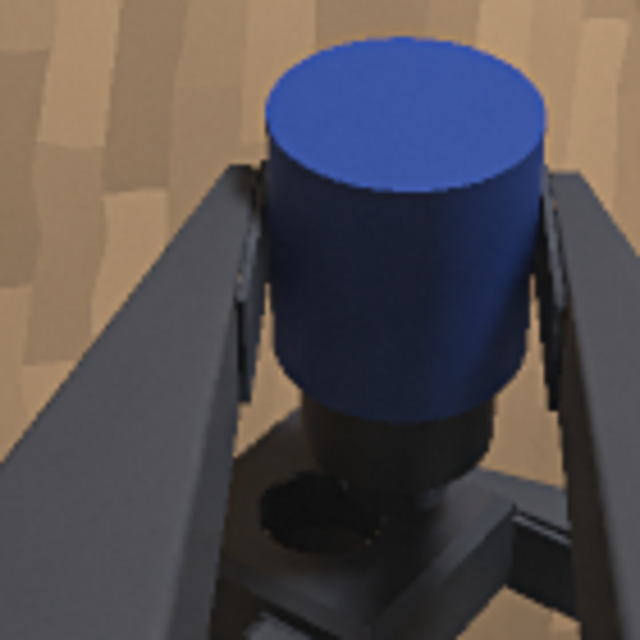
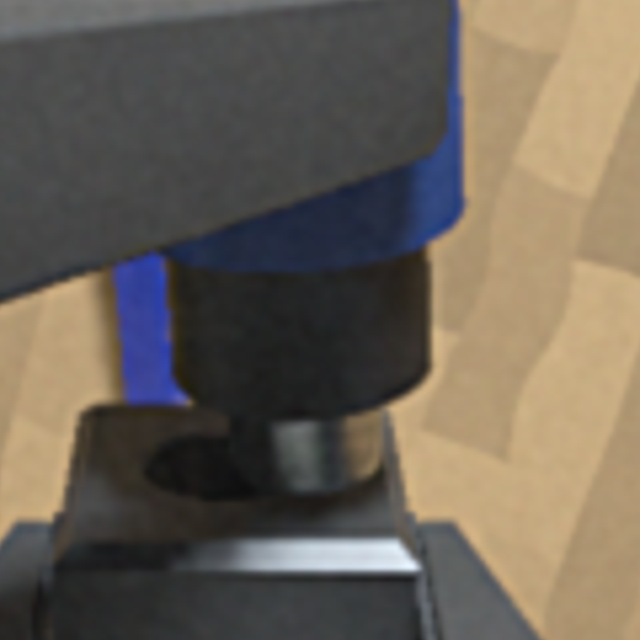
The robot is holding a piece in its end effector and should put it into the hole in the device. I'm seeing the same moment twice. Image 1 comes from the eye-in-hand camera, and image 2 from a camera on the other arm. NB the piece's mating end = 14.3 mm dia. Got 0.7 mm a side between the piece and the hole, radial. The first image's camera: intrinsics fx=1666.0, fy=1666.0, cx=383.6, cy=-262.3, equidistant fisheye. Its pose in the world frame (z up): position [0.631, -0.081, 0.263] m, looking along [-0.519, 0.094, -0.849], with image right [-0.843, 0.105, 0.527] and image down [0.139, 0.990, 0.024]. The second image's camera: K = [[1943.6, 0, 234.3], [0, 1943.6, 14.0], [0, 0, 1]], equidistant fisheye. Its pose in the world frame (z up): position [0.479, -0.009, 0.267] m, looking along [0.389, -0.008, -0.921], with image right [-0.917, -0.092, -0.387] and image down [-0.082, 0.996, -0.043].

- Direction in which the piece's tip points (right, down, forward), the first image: [-0.02, 0.94, 0.35]
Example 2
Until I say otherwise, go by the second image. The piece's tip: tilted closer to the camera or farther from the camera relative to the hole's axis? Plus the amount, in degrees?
Farther, 2°
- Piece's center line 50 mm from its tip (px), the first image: (404, 168)
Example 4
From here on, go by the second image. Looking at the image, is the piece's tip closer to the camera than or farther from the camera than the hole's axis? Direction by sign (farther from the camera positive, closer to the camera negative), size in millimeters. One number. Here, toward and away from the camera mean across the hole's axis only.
-5.9
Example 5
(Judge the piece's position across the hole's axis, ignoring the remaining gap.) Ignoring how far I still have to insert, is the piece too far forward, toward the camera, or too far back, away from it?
It's too far forward.
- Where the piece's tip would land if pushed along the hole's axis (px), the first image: (394, 496)
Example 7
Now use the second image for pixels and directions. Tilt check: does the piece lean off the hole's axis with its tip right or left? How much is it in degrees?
Right, 3°
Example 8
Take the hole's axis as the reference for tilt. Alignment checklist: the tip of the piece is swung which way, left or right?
right
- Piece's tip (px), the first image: (395, 479)
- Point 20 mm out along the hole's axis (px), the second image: (224, 271)
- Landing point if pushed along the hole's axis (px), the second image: (306, 490)
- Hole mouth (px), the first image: (321, 510)
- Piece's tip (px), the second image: (307, 460)
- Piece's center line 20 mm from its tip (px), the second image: (297, 264)
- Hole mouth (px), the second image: (224, 464)
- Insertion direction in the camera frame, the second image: [0.00, 0.98, 0.21]
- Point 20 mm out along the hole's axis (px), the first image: (321, 393)
